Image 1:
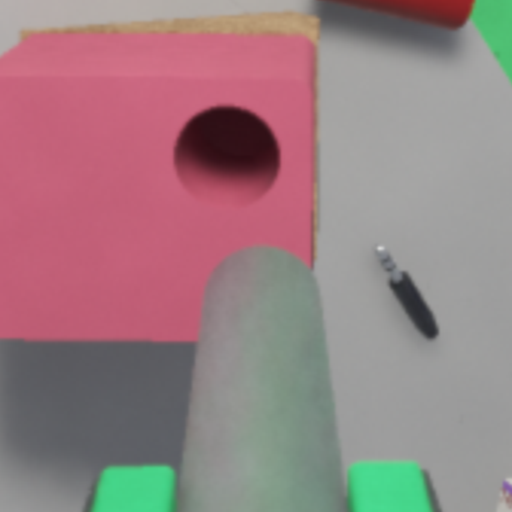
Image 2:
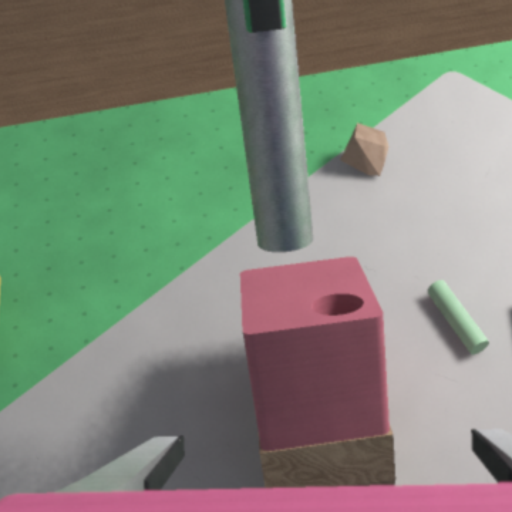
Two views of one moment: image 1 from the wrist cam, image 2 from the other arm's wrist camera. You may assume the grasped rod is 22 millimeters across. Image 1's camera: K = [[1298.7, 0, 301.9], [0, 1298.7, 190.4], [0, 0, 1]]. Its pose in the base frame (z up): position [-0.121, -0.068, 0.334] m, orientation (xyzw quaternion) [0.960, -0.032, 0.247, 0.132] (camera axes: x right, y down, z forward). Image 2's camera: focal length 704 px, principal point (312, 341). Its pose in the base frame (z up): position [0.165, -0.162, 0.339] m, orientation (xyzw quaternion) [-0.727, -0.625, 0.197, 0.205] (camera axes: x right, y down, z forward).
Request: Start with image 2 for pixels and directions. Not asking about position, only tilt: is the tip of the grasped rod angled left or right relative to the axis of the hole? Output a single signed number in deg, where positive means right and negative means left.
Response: 0
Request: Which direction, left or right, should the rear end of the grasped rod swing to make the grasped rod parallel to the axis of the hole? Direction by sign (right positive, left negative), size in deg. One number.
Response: 0
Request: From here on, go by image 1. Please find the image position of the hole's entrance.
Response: (227, 157)
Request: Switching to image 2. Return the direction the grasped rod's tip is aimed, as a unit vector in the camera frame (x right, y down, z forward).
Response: [0.09, 0.86, 0.50]
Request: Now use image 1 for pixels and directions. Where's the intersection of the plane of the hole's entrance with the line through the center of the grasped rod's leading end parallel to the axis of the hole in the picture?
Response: (270, 245)
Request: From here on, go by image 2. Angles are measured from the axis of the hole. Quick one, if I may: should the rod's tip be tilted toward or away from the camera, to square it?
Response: Toward
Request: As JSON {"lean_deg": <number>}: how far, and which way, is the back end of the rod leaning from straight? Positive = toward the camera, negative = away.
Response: {"lean_deg": 3}
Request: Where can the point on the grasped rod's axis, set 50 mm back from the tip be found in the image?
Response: (270, 109)
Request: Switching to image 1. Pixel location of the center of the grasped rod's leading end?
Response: (261, 301)
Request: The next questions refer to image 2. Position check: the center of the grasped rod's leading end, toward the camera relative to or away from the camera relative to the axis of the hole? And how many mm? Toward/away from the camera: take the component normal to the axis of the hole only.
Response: toward, 10.2 mm
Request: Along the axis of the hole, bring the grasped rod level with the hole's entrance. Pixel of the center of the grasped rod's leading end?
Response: (294, 318)
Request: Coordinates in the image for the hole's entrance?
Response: (337, 304)
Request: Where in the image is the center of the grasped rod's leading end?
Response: (285, 241)
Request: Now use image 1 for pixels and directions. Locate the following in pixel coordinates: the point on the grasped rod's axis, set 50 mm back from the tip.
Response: (262, 418)
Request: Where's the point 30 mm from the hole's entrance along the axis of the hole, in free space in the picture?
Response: (214, 197)
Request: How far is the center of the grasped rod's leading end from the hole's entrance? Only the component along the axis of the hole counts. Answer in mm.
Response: 33.6 mm
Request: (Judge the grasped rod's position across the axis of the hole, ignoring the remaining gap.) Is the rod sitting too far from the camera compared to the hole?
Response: Yes
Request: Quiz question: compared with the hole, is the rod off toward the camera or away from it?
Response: Away from it
